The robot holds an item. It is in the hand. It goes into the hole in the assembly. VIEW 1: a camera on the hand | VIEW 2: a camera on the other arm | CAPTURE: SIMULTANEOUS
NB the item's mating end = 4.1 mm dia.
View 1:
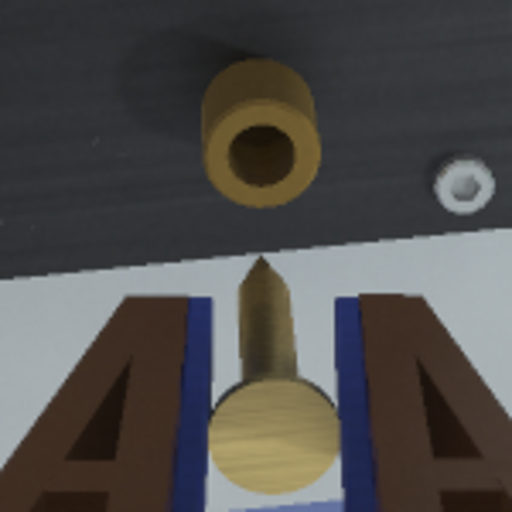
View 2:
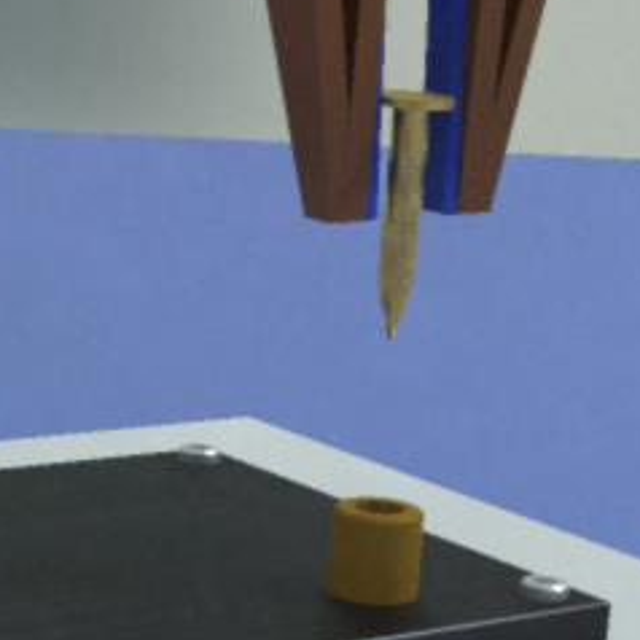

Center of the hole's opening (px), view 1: (261, 155)
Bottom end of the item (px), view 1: (260, 260)
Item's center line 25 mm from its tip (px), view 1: (273, 427)
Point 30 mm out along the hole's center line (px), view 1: (276, 321)
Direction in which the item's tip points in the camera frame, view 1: [-0.06, -0.44, 0.90]
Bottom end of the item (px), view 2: (390, 338)
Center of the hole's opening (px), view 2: (379, 507)
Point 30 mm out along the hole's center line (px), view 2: (403, 241)
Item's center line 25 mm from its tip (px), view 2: (411, 108)
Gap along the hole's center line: 19.3 mm
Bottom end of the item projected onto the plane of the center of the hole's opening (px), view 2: (375, 508)
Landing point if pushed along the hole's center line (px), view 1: (252, 159)
